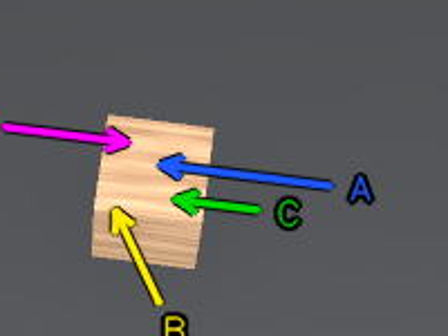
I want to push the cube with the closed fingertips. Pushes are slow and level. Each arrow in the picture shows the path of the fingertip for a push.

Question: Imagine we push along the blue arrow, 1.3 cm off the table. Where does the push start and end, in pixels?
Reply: From (329, 185) to (162, 164)

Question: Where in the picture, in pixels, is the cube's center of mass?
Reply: (151, 193)

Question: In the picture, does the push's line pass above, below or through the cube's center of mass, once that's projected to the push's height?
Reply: Above it

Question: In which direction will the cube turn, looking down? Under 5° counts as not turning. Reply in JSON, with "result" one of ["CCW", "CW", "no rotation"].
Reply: {"result": "CCW"}
